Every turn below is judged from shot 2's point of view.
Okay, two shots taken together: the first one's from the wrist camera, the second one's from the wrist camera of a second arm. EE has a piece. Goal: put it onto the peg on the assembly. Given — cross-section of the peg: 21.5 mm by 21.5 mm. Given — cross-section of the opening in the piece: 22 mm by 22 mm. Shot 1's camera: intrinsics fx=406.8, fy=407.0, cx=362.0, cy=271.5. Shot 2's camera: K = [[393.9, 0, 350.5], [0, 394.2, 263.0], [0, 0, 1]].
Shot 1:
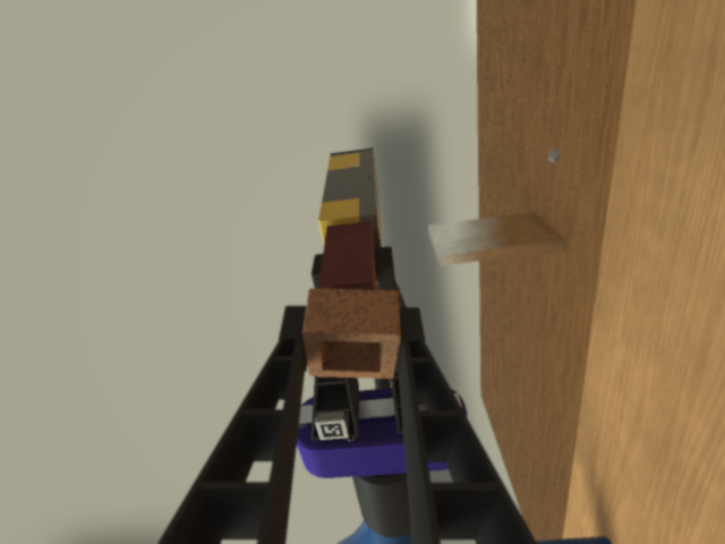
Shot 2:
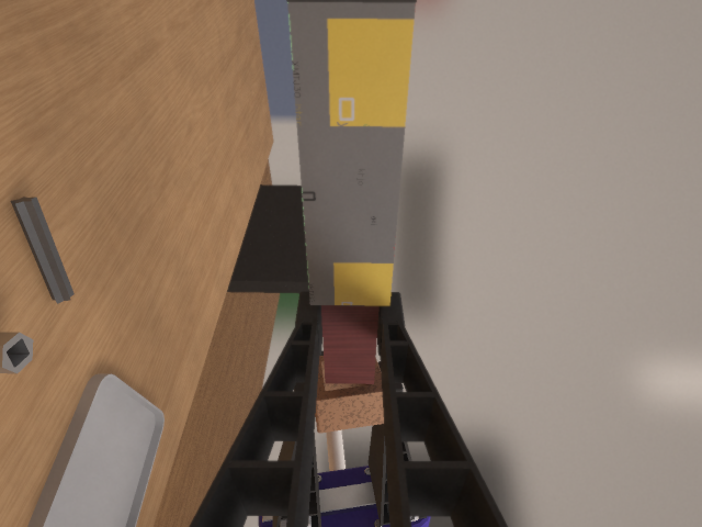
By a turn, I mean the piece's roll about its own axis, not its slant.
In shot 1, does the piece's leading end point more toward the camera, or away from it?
away
